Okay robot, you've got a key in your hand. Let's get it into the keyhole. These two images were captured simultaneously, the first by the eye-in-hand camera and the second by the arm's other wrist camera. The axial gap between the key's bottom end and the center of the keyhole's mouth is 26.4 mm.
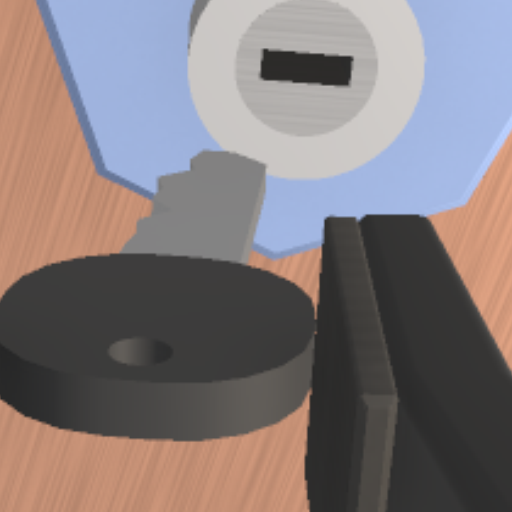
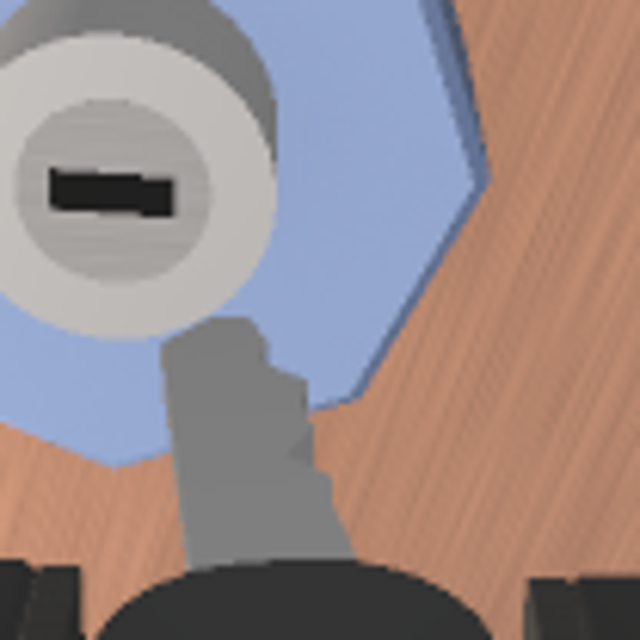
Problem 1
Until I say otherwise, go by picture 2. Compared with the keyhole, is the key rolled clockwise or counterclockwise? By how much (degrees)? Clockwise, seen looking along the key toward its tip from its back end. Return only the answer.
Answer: counterclockwise, 3°
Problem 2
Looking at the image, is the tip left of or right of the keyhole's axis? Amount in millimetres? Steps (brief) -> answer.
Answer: Tip at (227, 336), keyhole at (113, 193)
Gap along the axis ≈ 26.4 mm
Pushed straight in, it lands at (238, 169)
Its miss has a component of 121.0 px right
Scale that way ≈ 13.27 px/mm
Offset = 121.0 / 13.27 = 9.1 mm
So: right, 9.1 mm
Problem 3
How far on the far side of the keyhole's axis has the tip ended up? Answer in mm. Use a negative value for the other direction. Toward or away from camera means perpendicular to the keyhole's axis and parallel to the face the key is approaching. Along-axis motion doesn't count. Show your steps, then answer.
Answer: Picture 2: tip at (227, 336), keyhole at (113, 193)
Picture 1: tip at (218, 166), keyhole at (306, 68)
Let g be the gap along the axis, d the offset away from picture 2's camera, and s the offset to the right in picture 2
s ≈ 9.1 mm
In picture 2 it looks 7.4 mm out along the axis: 0.42 g + 0.91 d - 0.06 s = 7.4
In picture 1 it looks 6.4 mm out along the axis: 0.27 g - 0.88 d - 0.4 s = 6.4
Solving: g = 26.2 mm, d = -3.4 mm
So: -3.4
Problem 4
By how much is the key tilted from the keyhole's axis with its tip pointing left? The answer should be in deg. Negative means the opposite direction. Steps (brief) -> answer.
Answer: Tip at (227, 336)
30 mm back along its center line: (280, 617)
If it were straight, that would be at (211, 611)
The difference has a component of 70.1 px right
At about 19.01 px/mm, that's 70.1 / 19.01 = 3.7 mm
Its back end leans asin(3.7 / 30) = 7° that way, so its tip points left
So: 7
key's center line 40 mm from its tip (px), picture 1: (150, 351)
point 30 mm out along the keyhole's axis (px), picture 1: (329, 158)
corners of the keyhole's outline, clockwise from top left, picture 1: (262, 48), (353, 56), (349, 87), (259, 79)
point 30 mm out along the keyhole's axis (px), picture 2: (77, 391)
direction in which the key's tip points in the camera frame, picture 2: [-0.14, -0.57, 0.81]
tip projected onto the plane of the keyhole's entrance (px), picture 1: (214, 85)
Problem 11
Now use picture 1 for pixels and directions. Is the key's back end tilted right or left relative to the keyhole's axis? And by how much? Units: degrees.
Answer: left, 7°
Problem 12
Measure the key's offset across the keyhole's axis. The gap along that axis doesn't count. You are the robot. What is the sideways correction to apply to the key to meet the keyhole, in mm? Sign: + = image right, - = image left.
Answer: +9.7 mm
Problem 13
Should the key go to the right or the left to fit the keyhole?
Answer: It should go to the right.
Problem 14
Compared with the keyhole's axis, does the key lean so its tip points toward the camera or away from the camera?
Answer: away
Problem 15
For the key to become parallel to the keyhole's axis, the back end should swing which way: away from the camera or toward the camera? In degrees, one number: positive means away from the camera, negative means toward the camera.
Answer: 2
